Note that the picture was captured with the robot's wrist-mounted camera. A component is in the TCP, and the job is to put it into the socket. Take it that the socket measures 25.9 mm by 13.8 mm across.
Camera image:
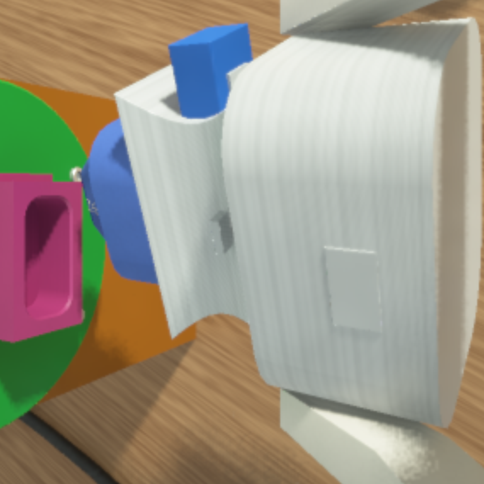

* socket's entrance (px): (50, 256)
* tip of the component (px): (97, 193)
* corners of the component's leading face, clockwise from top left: (78, 169), (100, 156), (115, 215), (94, 230)
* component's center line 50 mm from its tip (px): (314, 209)
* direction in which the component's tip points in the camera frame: [-0.84, -0.05, 0.54]
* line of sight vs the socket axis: 46°
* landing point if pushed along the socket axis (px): (67, 193)
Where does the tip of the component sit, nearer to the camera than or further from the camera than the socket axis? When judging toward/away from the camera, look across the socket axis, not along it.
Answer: further
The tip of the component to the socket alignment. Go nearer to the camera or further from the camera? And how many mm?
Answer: nearer, 4 mm
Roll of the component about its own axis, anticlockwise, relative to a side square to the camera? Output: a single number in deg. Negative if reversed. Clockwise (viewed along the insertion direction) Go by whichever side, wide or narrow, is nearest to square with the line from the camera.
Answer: 28
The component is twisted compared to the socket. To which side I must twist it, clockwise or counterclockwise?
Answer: Clockwise
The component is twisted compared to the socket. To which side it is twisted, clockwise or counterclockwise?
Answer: Counterclockwise
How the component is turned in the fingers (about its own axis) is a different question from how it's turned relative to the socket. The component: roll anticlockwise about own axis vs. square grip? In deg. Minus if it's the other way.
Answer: 25
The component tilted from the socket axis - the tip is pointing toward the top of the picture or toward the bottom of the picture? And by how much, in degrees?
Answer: up, 3°
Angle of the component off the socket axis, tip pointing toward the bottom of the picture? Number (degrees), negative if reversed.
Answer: -3
